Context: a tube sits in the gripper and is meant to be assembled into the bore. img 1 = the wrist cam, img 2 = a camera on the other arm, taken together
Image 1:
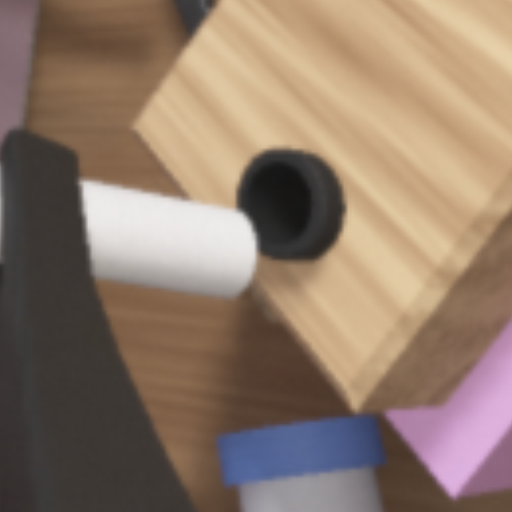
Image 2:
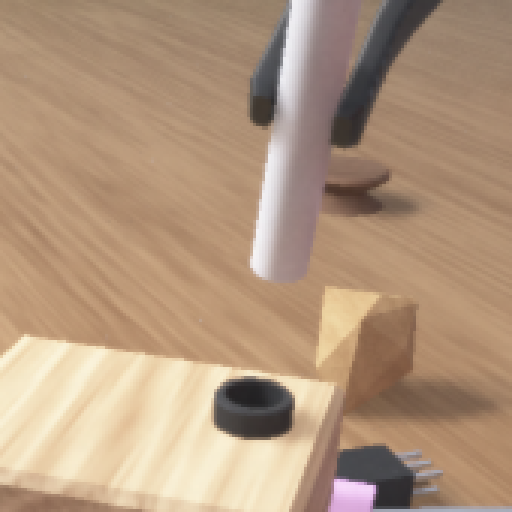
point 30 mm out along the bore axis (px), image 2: (269, 202)
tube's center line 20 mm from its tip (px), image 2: (300, 148)
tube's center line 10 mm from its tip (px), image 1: (150, 239)
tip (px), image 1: (228, 253)
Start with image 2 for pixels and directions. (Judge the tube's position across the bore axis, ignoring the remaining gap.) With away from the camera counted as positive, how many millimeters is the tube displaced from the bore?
8 mm
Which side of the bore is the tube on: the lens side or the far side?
the far side
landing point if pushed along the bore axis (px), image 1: (320, 261)
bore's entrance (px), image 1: (278, 202)
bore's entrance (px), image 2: (254, 393)
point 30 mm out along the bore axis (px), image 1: (114, 180)
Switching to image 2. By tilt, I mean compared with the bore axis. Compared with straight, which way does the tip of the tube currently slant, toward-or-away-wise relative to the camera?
Away from the camera
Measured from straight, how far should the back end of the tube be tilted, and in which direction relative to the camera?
15°, away from the camera
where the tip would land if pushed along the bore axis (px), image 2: (270, 372)
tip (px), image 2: (279, 266)
